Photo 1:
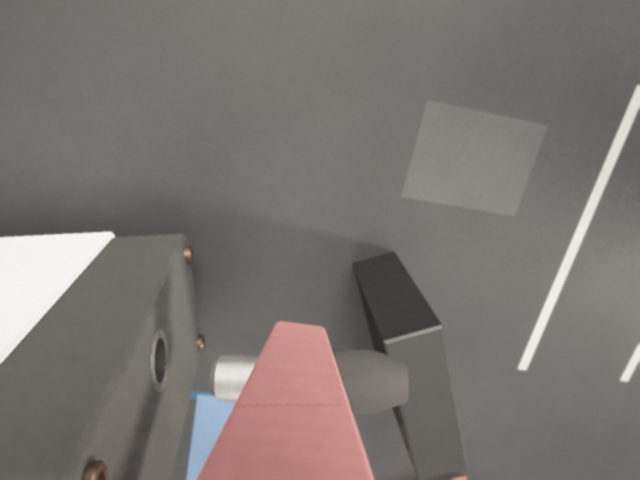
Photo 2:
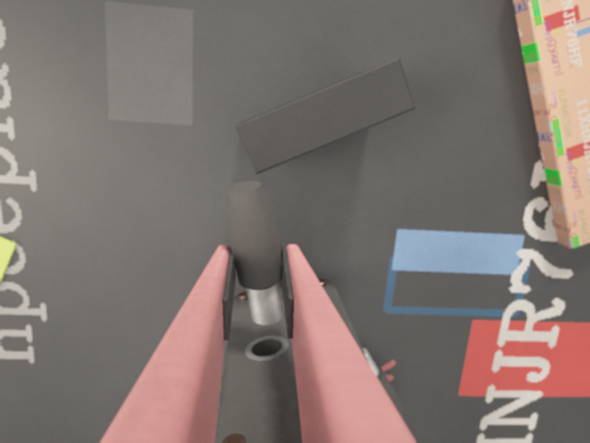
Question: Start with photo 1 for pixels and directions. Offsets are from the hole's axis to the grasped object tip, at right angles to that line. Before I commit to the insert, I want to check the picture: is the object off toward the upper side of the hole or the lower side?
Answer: It's off toward the lower side in the picture.

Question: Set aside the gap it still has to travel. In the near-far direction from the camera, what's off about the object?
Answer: It's too near the camera.

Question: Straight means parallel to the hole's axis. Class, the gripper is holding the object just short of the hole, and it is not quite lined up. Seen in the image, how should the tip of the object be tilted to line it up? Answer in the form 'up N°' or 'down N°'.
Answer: down 5.4°

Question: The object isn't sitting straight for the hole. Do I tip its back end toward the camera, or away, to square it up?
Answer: Away

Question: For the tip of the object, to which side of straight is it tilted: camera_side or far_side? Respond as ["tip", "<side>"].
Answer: ["tip", "far_side"]
